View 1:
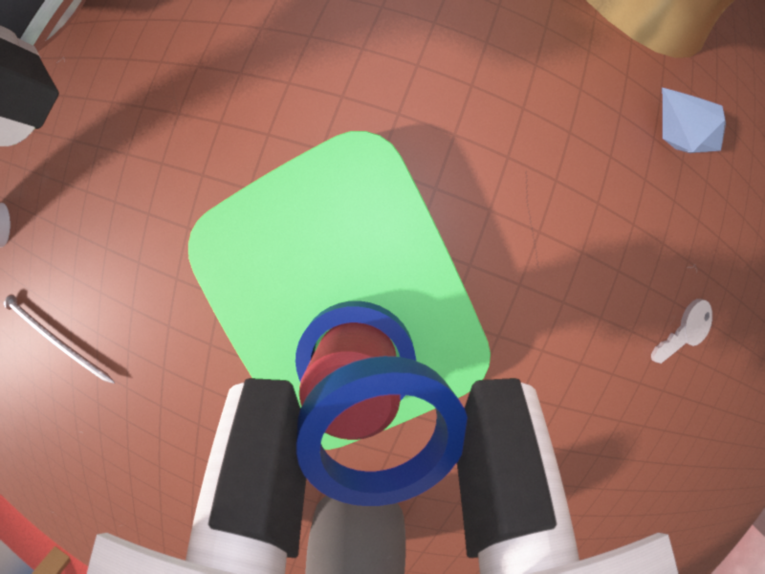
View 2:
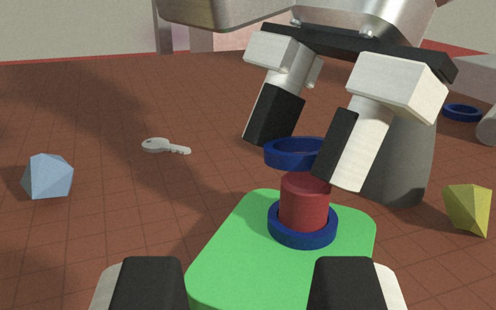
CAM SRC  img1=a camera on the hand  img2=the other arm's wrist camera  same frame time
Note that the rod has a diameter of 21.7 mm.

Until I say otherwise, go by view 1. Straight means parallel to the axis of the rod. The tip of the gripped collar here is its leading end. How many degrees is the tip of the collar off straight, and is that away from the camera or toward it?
2°, toward the camera
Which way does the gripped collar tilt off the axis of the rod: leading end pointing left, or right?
left
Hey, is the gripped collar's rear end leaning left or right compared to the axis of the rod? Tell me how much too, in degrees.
right, 12°
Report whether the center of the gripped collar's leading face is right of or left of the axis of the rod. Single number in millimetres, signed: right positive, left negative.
6.6
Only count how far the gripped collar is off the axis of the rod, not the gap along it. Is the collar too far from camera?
Yes
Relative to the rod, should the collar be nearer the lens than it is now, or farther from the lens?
Nearer
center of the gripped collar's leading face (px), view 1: (379, 427)
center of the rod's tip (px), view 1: (348, 403)
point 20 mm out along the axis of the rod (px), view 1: (337, 464)
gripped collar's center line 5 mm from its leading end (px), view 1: (384, 443)
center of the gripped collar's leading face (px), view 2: (300, 159)
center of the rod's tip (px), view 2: (306, 178)
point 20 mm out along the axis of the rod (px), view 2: (311, 135)
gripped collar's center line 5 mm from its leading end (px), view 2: (300, 148)
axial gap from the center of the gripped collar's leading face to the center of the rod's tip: 5.4 mm
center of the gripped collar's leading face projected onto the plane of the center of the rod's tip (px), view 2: (299, 170)
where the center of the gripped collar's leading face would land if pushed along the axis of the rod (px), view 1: (379, 413)
